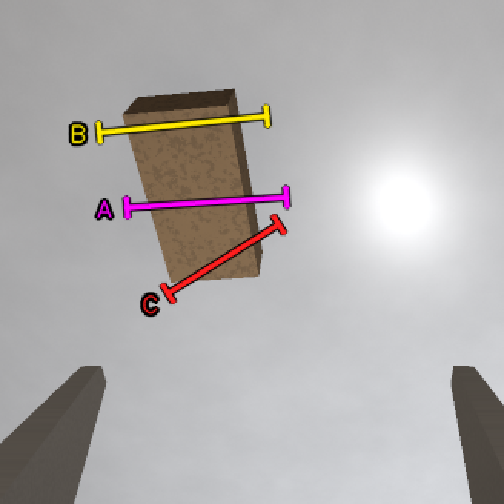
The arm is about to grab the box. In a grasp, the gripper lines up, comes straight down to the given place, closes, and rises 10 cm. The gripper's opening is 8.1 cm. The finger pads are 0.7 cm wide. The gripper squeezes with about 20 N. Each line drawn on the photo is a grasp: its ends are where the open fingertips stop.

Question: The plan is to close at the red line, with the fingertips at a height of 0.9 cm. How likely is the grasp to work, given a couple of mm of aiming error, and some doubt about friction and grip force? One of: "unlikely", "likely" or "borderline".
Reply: unlikely
